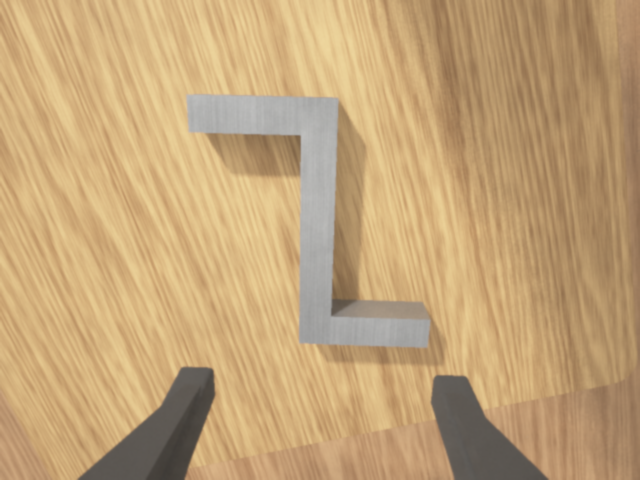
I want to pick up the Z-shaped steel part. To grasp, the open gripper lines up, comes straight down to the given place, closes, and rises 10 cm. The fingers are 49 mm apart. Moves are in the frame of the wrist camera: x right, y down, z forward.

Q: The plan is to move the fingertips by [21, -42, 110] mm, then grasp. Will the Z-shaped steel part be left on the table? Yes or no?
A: Yes
